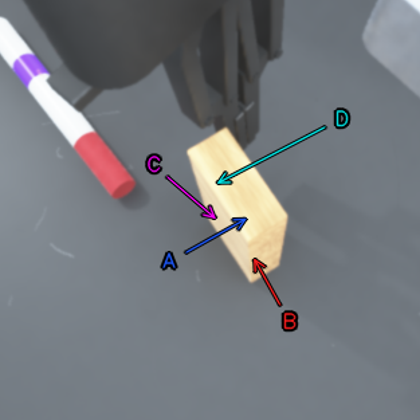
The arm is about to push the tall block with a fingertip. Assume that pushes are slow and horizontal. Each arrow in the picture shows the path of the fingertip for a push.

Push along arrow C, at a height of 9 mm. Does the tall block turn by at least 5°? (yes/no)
no
